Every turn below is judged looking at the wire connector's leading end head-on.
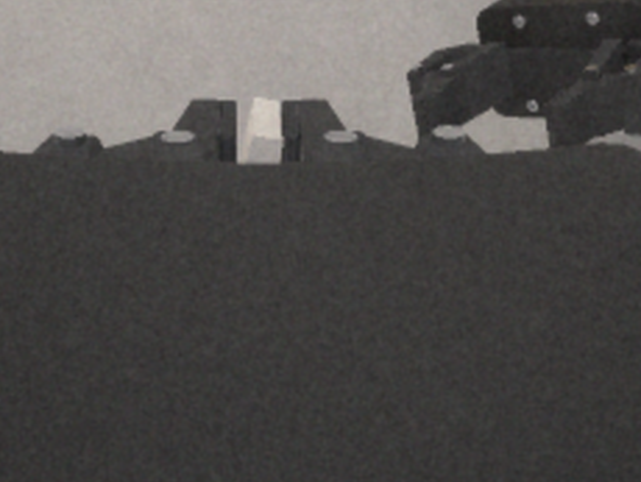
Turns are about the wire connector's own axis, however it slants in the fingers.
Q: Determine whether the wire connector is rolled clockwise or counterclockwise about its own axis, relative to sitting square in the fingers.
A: Counterclockwise
